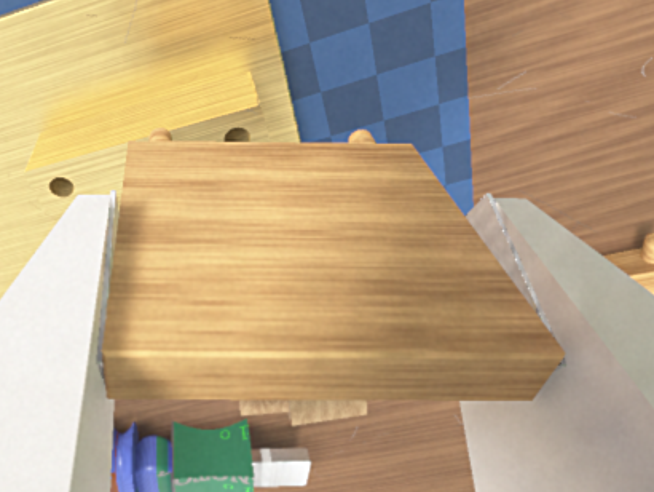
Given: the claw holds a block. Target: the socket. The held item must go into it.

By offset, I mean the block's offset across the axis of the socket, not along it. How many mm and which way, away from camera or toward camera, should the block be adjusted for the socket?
5 mm away from the camera.

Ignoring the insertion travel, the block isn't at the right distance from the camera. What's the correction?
Move it farther from the camera.

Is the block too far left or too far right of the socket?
right

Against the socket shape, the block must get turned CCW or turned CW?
CCW

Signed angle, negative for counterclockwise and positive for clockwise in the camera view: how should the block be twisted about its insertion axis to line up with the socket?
-19.1°
